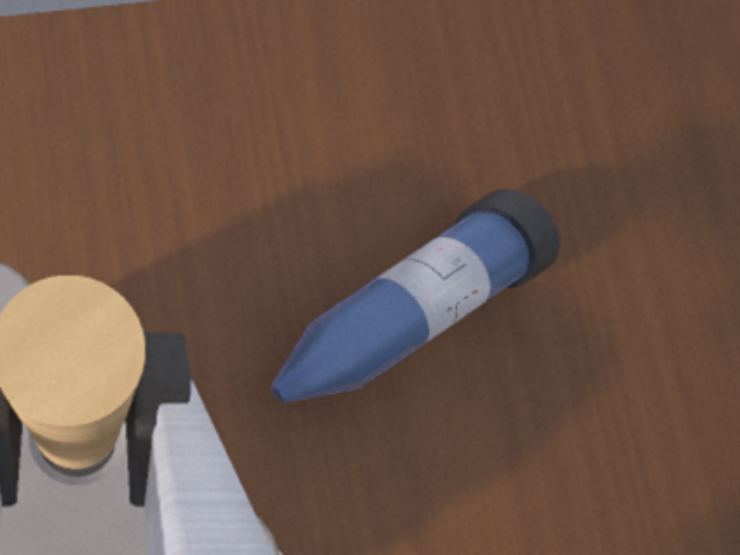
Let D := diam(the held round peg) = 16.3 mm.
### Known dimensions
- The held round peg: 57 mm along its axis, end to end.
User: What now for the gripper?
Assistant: It's lined up and straight, so slide it straight in.
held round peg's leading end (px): [76, 425]
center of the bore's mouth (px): [77, 436]
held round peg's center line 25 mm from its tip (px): [73, 402]
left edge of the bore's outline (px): [37, 436]
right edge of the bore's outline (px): [116, 436]
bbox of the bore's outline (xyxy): [37, 397, 116, 476]
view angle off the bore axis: 8 degrees
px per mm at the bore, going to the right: 4.8

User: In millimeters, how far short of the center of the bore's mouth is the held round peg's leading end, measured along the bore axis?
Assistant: Can't tell exactly from nearly end-on: about 2 to 18 mm. A side view would help.
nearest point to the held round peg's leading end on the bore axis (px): [76, 425]
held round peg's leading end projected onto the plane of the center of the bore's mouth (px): [77, 436]
